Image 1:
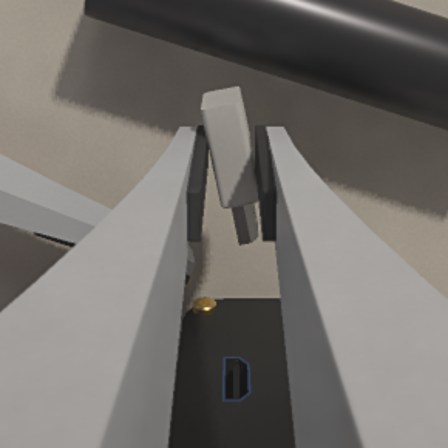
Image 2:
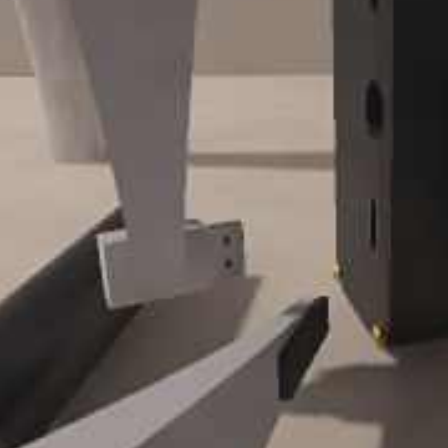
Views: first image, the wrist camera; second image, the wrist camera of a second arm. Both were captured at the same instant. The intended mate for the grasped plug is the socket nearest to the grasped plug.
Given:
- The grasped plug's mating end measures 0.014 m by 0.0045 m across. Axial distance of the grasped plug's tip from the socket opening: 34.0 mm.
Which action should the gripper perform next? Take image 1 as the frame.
Tilt the grasped plug's rear end 11° right, pivoting on its leading end. Shift the grasped plug 0.27 cm left and 0.27 cm toward the camera. Then guide it straight in.
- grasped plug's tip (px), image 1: (248, 230)
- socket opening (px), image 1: (236, 378)
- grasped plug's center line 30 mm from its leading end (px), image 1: (222, 102)
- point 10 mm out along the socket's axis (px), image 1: (236, 337)
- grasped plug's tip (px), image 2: (241, 246)
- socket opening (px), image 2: (373, 225)
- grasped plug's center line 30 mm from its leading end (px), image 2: (109, 270)
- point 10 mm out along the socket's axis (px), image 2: (337, 229)
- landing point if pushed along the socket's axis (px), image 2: (370, 231)
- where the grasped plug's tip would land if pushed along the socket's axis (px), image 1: (248, 370)
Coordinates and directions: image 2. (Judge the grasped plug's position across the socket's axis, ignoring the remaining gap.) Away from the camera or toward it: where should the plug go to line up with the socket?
Toward it
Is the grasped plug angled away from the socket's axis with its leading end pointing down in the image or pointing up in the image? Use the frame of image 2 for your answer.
up
